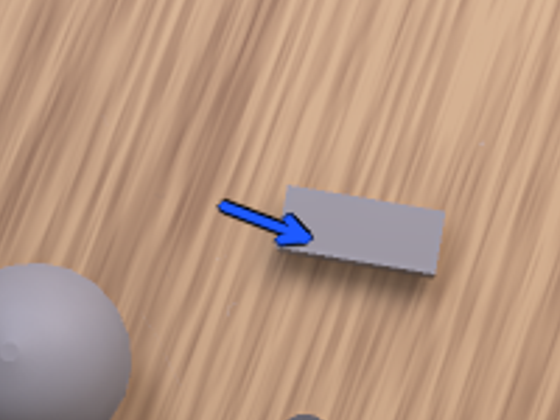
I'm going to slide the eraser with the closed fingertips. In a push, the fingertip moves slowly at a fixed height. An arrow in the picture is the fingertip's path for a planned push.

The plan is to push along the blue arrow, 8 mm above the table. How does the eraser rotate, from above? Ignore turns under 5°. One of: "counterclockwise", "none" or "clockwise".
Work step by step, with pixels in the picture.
The push goes from (223, 206) to (305, 237).
In the picture, it goes mostly right.
The center of mass is at (361, 232).
The push's line passes below the center of mass.
Pushing right, below the center of mass, turns it counterclockwise.
Answer: counterclockwise
